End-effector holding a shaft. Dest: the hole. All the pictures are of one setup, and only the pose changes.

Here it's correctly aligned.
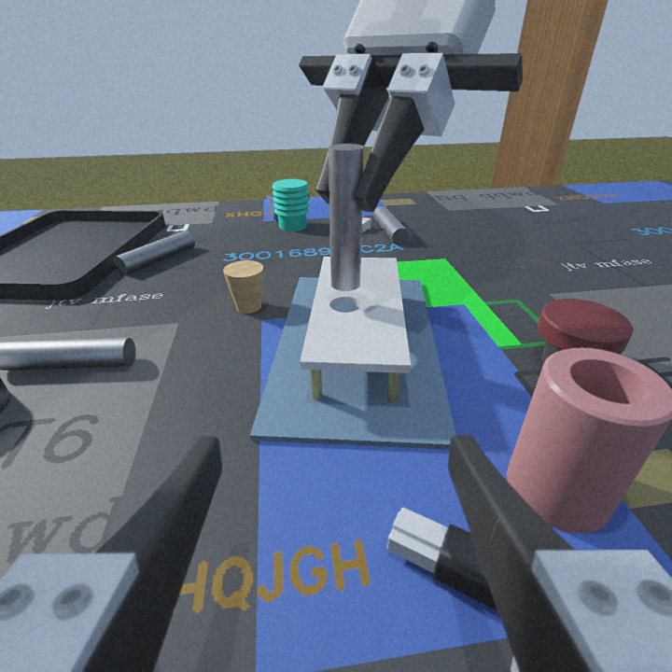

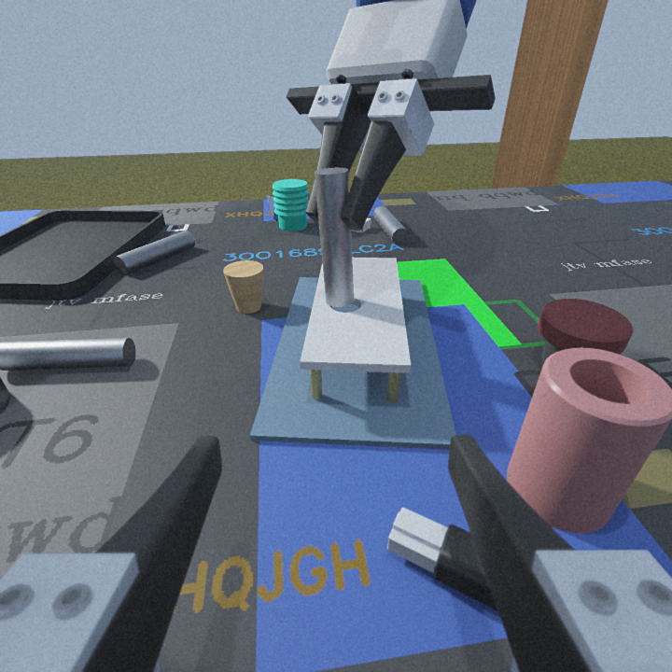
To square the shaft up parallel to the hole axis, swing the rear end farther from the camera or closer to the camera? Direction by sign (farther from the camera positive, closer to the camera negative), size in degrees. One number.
-2
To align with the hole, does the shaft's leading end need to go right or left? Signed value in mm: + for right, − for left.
+2.8
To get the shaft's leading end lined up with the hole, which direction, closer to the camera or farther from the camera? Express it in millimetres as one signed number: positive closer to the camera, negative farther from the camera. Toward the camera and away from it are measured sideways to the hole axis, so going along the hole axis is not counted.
+2.1
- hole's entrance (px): (345, 304)

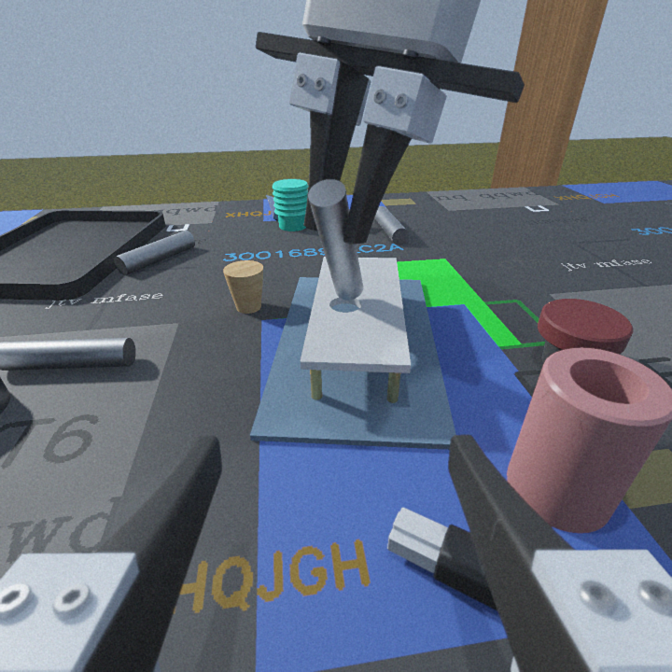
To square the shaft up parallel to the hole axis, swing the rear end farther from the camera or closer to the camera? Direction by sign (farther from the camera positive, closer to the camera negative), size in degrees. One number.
+27
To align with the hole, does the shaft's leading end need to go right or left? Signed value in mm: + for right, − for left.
-1.9
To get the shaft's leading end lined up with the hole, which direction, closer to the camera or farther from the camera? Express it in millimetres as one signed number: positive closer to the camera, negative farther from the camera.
+5.7
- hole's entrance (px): (345, 304)

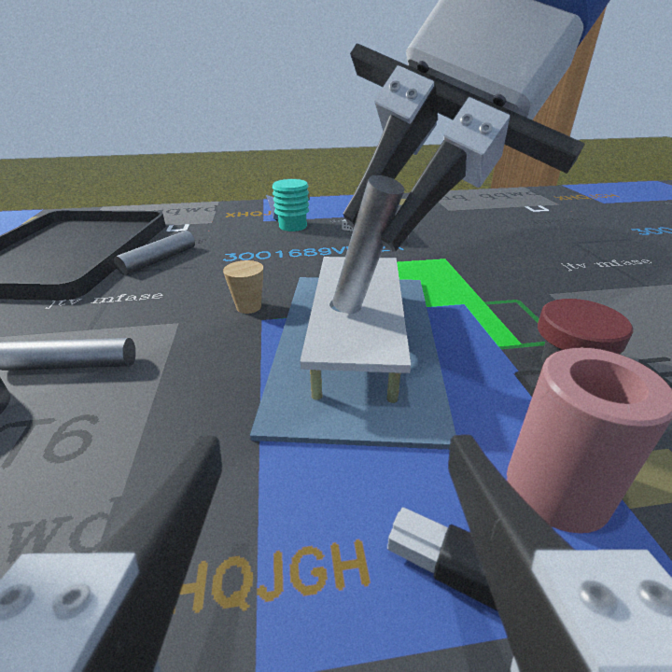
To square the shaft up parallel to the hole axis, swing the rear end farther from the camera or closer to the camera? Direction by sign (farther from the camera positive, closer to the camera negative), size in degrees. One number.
+11
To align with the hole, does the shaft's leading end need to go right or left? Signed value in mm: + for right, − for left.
-0.7
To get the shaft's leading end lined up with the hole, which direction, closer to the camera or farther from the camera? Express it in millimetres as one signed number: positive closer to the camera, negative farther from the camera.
-5.4
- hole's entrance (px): (345, 304)

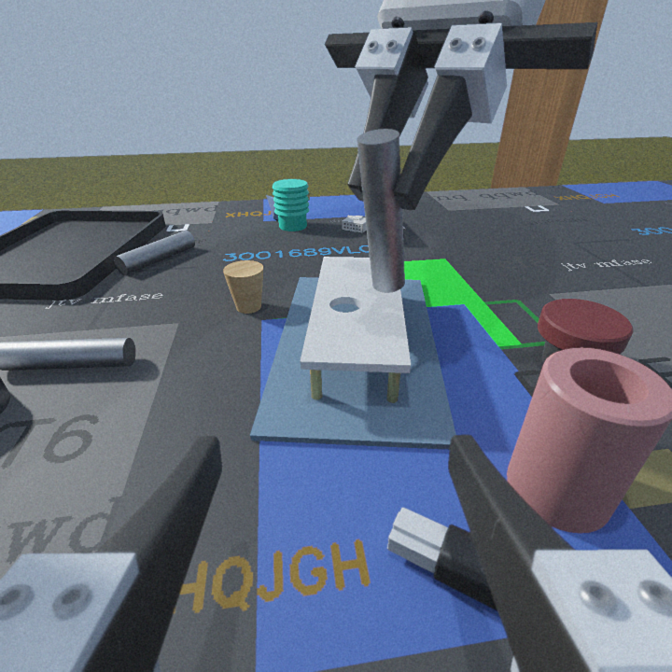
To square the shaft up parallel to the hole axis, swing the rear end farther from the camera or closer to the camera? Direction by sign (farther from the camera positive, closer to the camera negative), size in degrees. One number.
+10
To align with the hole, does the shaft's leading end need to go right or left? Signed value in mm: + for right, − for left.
-20.0
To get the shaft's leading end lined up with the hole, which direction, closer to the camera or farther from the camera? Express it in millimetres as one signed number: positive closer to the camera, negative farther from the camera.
-14.9
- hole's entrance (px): (345, 304)
